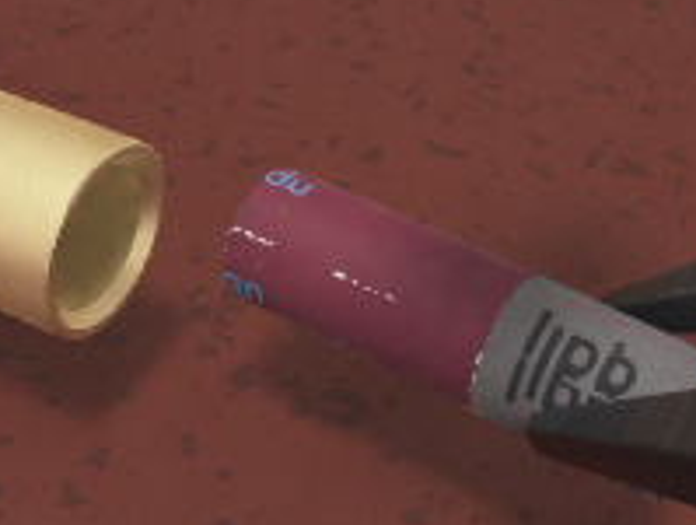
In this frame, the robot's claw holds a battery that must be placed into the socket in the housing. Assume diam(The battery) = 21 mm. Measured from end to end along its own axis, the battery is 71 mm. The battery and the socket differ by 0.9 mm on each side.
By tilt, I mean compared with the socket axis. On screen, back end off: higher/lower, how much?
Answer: Lower, 2.1°
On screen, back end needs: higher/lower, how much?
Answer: Higher, 2.1°
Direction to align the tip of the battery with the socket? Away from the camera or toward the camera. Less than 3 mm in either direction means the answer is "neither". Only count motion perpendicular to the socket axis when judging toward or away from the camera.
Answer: toward
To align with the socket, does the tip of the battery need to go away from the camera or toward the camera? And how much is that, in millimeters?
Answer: toward, 15.9 mm
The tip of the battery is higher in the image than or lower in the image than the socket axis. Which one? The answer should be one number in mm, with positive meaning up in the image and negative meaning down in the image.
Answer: 10.0
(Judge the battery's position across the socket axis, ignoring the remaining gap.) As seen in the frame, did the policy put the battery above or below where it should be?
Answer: Above
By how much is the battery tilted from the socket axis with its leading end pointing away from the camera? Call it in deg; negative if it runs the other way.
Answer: 5.4
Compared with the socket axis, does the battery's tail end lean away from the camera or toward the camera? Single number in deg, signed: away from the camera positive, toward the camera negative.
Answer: -5.4
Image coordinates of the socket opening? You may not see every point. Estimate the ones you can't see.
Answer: (109,242)
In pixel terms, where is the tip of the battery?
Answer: (263,232)
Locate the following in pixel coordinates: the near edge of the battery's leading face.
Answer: (233,217)
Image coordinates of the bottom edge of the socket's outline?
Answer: (79,315)
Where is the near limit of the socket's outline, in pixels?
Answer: (72,230)
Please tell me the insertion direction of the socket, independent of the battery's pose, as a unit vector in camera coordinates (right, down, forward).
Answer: [-0.86, -0.40, 0.32]
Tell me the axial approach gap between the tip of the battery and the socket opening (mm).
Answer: 15.1 mm
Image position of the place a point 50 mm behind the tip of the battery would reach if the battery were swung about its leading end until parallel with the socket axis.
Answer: (572,360)
